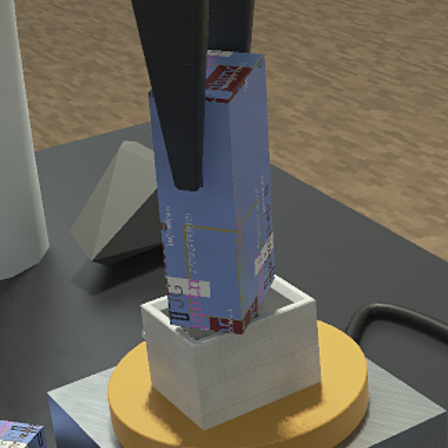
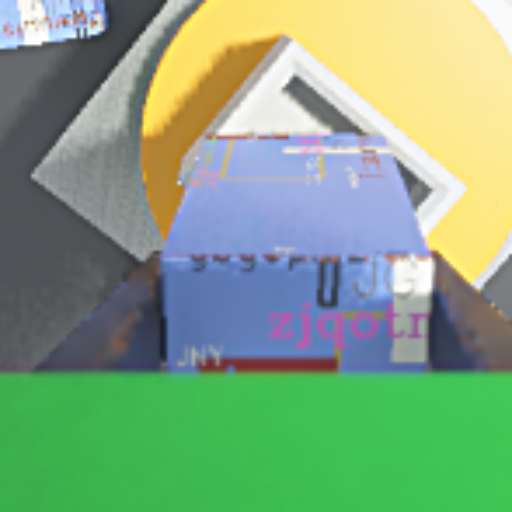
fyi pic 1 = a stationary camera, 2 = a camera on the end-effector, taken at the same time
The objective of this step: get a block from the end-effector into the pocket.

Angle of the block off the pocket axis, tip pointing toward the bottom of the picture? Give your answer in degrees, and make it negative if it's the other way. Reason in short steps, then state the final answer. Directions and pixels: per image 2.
Tip at (296, 194)
50 mm back along its center line: (296, 283)
If it were straight, that would be at (317, 262)
The difference has a component of 21.0 px toward the bottom of the picture
At about 6.98 px/mm, that's 21.0 / 6.98 = 3.0 mm
Its rear end leans asin(3.0 / 50) = 3° that way, so its tip points toward the top of the picture
So: -3
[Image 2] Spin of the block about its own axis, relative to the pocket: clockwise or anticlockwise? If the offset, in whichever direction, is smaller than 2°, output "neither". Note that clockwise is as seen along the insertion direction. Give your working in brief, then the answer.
Across its tip, its midline runs from (211, 194) to (380, 194)
Matched to the pocket, that would run from (230, 140) to (359, 245)
So it's rolled about 40° anticlockwise
So: anticlockwise
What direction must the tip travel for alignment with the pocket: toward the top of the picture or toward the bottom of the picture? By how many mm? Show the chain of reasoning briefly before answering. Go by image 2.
Tip at (296, 194), pocket at (323, 185)
Gap along the axis ≈ 2.7 mm
Pushed straight in, it lands at (295, 191)
Its miss has a component of 5.5 px toward the bottom of the picture
Scale that way ≈ 5.36 px/mm
Offset = 5.5 / 5.36 = 1.0 mm
So: 1.0 mm up
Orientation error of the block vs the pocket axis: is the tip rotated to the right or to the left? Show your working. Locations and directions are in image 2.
Tip at (296, 194)
50 mm back along its center line: (296, 283)
If it were straight, that would be at (317, 262)
The difference has a component of 21.1 px to the left
At about 7.21 px/mm, that's 21.1 / 7.21 = 2.9 mm
Its rear end leans asin(2.9 / 50) = 3° that way, so its tip points to the right
So: right
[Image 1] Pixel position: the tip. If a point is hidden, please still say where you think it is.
(224, 302)
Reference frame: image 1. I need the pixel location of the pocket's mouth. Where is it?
(227, 301)
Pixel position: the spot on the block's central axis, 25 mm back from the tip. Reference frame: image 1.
(218, 228)
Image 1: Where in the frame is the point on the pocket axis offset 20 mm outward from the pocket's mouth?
(221, 241)
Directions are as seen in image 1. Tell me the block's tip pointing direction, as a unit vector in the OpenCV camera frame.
[0.02, 0.87, 0.49]
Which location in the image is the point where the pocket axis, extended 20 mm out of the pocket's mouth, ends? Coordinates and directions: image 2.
(333, 207)
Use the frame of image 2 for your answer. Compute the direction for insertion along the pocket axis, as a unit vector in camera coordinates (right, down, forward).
[-0.06, -0.25, 0.97]
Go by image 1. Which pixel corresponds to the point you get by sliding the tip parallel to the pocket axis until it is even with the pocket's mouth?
(224, 310)
